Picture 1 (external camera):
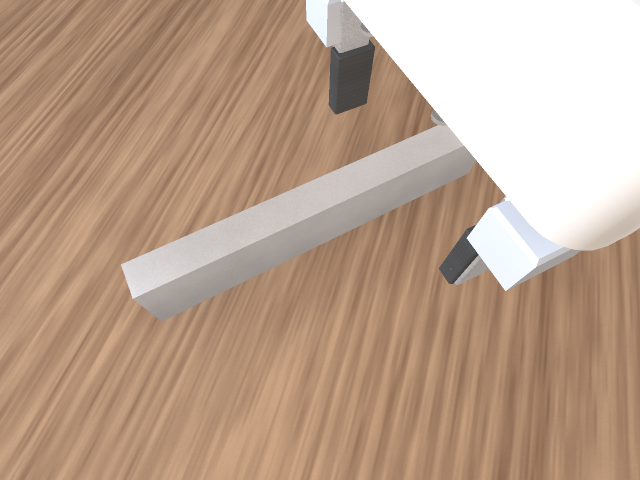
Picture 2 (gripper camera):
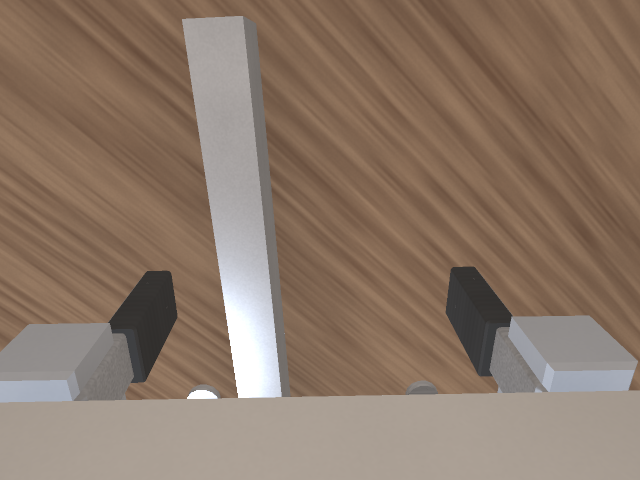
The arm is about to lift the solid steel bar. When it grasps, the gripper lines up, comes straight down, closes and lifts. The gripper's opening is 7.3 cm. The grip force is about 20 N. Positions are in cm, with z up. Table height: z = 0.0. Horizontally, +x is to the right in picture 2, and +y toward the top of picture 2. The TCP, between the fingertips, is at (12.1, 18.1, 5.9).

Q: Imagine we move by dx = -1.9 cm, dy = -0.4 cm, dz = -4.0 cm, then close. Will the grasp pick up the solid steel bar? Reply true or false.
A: true

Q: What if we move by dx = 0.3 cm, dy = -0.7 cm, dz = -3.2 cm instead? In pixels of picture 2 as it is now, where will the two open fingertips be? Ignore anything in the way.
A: (213, 264) and (427, 261)

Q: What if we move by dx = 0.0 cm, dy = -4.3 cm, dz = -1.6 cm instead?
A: (204, 382) and (420, 378)
